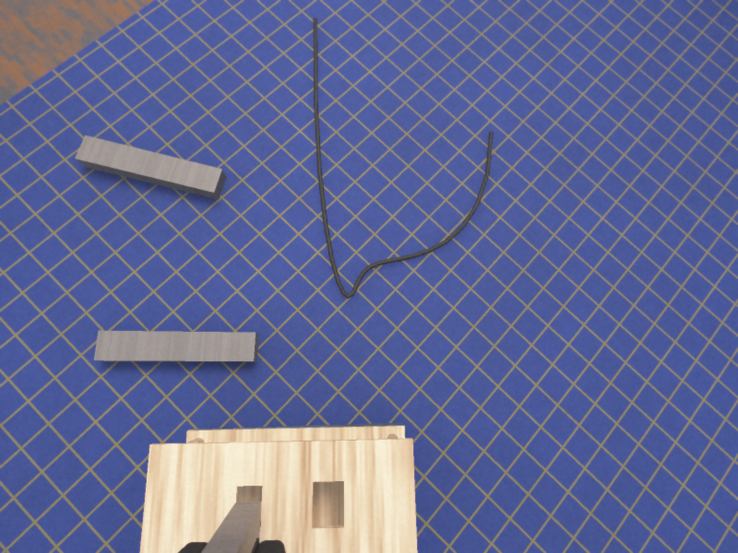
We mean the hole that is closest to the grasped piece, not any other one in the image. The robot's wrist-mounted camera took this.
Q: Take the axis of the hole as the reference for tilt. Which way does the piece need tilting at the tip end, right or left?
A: Right
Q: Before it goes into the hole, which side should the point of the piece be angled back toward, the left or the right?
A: It should be angled back toward the right.
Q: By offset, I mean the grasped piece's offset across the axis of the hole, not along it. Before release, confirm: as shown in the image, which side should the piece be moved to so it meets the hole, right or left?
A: Left
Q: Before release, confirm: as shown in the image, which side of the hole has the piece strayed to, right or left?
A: Right
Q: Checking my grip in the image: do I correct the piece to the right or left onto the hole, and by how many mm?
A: Left, 2 mm
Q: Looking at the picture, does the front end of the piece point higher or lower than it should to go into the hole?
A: lower
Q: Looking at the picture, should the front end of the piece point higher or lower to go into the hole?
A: higher
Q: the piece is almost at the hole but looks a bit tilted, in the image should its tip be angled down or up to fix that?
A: its tip should be angled up.
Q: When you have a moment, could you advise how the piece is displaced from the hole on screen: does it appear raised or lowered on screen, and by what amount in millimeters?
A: Lowered, 3 mm
